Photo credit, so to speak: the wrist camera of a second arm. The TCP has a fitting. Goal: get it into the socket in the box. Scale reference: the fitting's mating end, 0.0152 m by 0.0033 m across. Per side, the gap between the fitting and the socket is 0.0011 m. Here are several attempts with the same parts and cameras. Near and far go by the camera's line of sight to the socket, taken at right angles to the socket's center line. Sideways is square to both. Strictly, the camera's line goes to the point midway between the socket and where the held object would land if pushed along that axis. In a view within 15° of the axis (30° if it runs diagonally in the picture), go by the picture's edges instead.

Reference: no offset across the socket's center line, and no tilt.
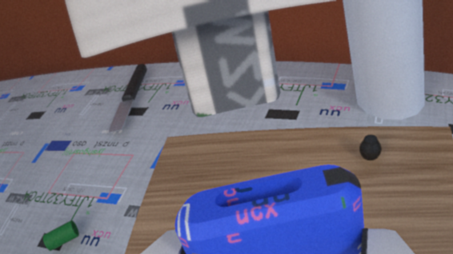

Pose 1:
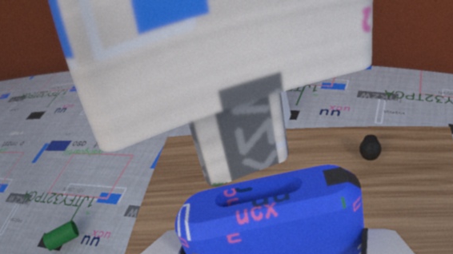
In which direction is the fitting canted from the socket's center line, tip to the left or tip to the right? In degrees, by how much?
2° left
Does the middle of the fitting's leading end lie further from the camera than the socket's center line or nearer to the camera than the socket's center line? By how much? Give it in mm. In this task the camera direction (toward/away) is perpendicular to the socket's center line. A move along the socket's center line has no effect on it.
5 mm nearer

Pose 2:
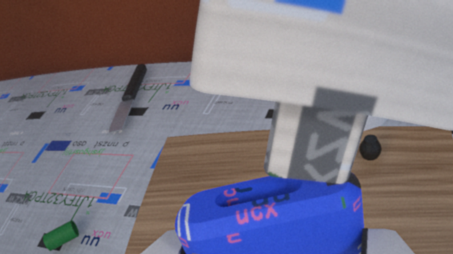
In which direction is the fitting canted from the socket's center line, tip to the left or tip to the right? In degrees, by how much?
19° left
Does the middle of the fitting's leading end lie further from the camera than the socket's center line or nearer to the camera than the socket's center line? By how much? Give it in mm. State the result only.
6 mm nearer

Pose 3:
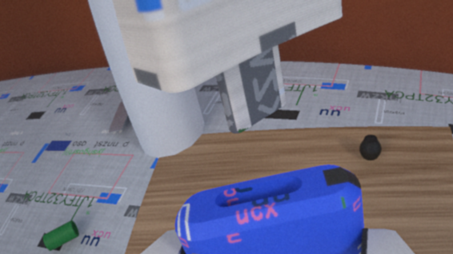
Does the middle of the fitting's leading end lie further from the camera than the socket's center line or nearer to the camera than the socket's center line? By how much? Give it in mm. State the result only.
14 mm further

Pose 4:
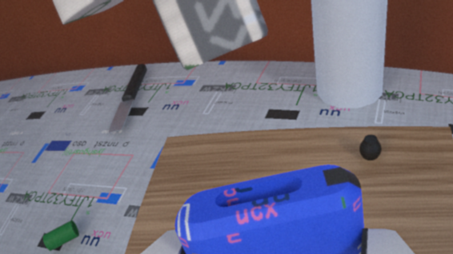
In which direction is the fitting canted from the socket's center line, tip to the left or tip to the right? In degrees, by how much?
12° right
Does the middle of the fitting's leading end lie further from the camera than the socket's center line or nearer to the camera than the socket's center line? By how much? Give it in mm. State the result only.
0 mm

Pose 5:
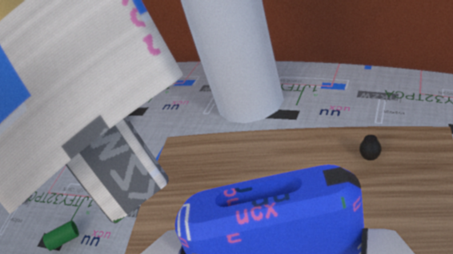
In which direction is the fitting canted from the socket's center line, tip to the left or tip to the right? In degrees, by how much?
14° right

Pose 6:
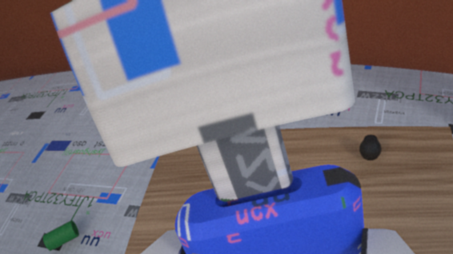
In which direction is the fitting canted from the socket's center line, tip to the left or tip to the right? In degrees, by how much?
3° right

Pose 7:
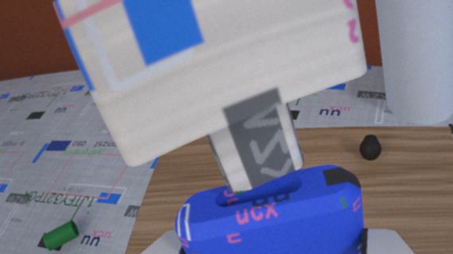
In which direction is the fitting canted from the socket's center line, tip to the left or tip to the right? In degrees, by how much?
6° right
